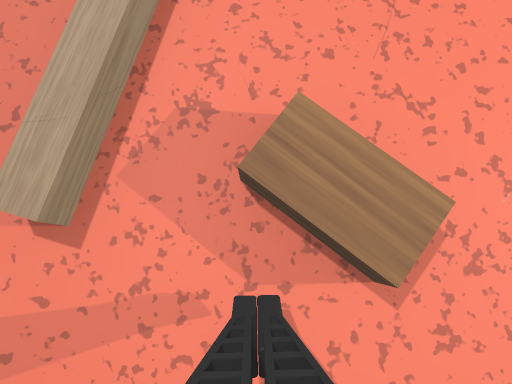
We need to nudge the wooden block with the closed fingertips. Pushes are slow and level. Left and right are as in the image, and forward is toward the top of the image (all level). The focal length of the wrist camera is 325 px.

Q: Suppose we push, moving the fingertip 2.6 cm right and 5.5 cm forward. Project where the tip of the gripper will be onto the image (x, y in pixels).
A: [318, 169]

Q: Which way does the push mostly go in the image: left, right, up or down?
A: up

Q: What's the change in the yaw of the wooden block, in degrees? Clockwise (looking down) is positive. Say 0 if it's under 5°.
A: 30

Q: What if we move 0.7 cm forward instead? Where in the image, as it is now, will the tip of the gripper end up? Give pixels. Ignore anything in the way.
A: [257, 287]
